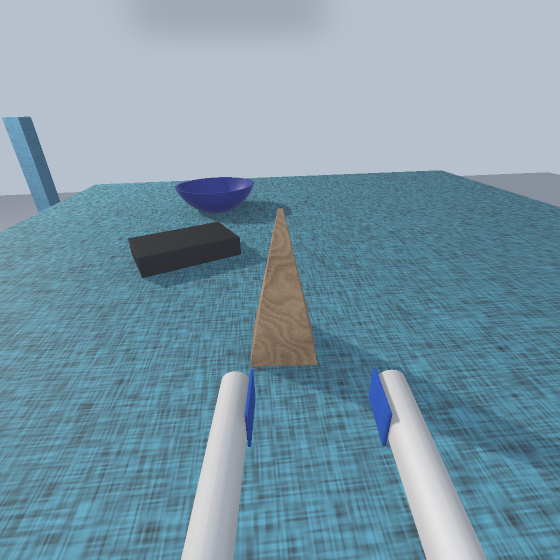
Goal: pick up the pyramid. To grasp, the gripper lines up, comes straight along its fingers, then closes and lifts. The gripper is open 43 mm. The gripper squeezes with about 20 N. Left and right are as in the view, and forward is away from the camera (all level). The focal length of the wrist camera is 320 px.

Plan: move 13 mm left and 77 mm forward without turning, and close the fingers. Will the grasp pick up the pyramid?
No.

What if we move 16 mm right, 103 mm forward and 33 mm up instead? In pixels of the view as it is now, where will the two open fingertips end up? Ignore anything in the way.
(289, 215) and (360, 213)

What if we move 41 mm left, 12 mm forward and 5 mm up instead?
(152, 353) and (259, 352)
